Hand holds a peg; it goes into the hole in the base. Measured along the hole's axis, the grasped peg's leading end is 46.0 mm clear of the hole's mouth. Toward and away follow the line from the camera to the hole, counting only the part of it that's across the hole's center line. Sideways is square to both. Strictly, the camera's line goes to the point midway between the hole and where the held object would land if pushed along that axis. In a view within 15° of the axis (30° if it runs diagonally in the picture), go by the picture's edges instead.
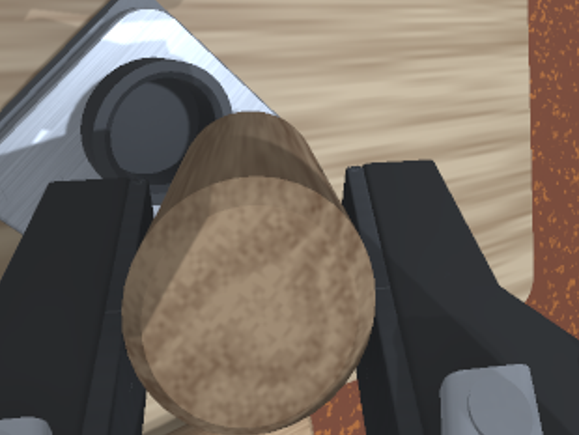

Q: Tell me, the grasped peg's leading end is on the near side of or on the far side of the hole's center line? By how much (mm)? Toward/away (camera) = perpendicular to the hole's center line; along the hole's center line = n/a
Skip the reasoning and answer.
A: 1.4 mm to the near side

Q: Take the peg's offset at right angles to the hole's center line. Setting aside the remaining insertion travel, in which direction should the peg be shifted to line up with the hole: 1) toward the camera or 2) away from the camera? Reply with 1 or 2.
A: 2

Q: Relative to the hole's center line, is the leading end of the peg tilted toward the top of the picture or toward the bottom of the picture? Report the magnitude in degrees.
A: 12 degrees up

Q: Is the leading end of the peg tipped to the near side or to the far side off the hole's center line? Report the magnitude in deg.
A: 22 degrees to the far side

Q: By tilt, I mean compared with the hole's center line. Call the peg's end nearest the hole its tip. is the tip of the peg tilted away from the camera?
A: yes

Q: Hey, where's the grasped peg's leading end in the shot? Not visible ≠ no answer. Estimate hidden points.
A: [249, 176]

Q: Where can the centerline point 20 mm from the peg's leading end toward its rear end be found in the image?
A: [250, 215]

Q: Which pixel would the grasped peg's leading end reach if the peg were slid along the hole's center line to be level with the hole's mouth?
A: [162, 130]
